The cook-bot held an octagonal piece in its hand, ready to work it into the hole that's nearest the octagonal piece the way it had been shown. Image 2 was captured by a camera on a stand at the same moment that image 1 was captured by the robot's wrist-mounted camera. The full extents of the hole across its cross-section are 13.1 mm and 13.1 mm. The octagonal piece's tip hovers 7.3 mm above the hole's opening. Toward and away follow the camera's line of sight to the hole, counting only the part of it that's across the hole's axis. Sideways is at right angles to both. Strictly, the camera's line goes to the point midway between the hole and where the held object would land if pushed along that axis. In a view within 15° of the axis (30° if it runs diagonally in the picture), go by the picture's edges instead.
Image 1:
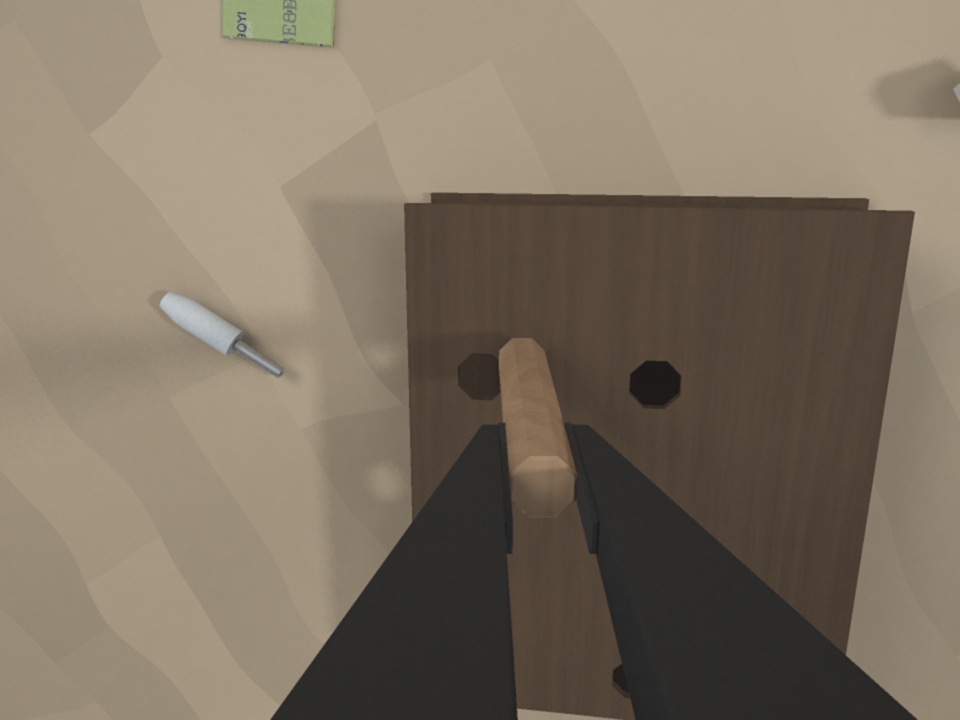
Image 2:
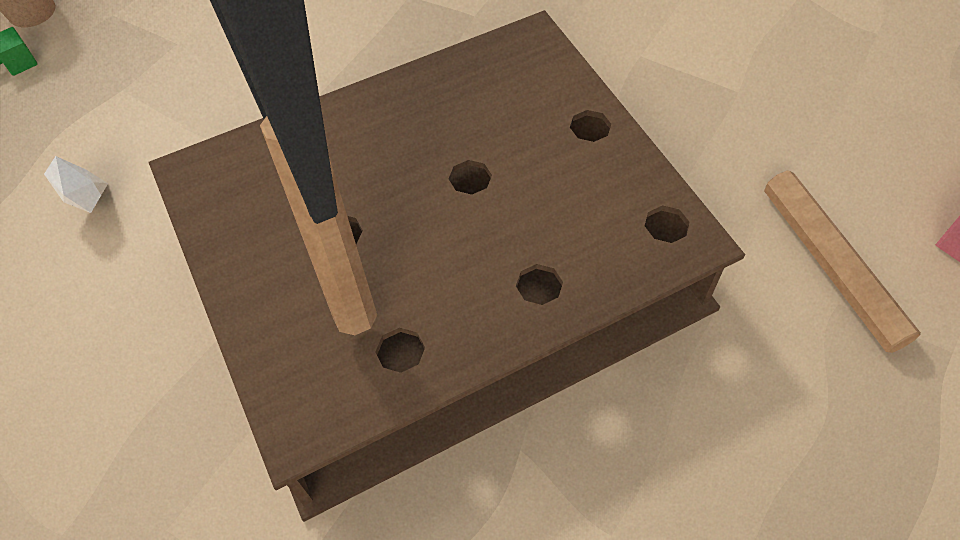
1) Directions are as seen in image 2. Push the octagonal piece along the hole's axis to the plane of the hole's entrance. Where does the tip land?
(359, 330)
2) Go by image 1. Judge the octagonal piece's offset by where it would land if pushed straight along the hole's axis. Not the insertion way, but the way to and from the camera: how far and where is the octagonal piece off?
11 mm too close to the camera
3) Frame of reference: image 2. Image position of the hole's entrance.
(400, 349)
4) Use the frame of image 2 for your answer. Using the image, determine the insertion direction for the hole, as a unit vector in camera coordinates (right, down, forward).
[0.02, 0.52, 0.86]
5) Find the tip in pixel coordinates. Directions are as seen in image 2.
(355, 318)
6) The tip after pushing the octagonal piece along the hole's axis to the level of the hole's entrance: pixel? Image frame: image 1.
(524, 351)
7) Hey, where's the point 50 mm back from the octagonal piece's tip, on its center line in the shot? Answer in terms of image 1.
(534, 436)
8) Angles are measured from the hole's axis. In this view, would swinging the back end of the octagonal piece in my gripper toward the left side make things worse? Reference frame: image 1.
No
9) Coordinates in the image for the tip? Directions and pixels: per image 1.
(521, 358)
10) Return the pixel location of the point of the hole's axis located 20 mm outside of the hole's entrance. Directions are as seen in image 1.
(470, 401)
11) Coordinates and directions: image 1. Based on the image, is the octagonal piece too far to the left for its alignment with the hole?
No
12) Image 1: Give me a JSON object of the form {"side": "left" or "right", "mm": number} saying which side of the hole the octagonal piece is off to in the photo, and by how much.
{"side": "right", "mm": 8}
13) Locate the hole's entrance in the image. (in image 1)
(482, 377)
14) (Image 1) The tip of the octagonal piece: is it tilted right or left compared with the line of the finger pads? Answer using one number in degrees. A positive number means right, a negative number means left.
0
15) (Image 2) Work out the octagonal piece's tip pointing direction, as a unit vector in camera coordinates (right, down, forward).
[0.07, 0.63, 0.77]
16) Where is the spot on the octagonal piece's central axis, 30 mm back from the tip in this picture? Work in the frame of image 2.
(332, 249)
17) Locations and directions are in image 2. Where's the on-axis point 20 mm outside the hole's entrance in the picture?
(391, 317)
